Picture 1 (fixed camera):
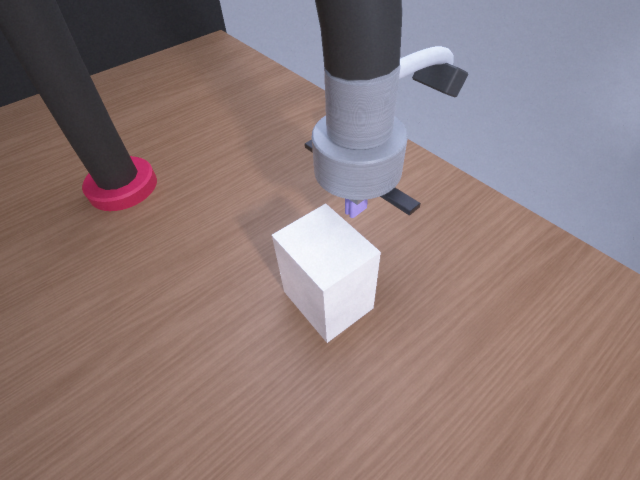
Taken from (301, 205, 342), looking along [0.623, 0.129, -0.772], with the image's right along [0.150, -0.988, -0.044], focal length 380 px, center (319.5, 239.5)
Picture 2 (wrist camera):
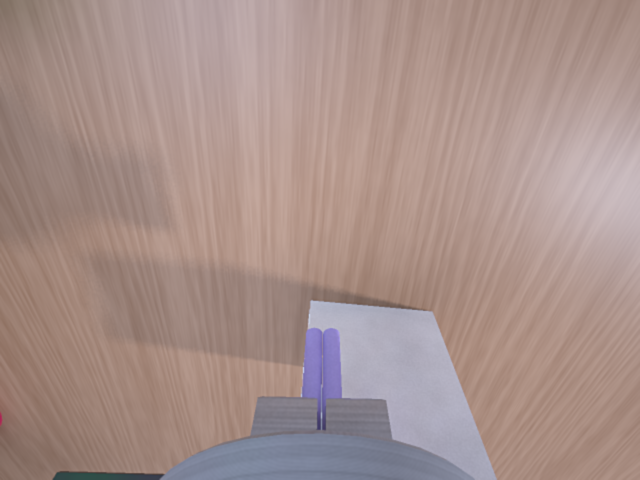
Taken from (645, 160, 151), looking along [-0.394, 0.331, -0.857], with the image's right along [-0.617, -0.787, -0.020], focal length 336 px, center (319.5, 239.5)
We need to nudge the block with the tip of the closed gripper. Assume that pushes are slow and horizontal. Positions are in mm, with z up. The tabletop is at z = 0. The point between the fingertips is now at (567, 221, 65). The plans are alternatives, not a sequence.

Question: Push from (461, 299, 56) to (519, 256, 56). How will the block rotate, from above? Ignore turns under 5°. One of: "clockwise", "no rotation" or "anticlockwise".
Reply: clockwise

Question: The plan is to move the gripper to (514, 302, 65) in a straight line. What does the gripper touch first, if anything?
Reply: The block

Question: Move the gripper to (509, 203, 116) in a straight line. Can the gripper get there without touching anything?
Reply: Yes

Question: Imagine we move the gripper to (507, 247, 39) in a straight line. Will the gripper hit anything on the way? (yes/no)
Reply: yes
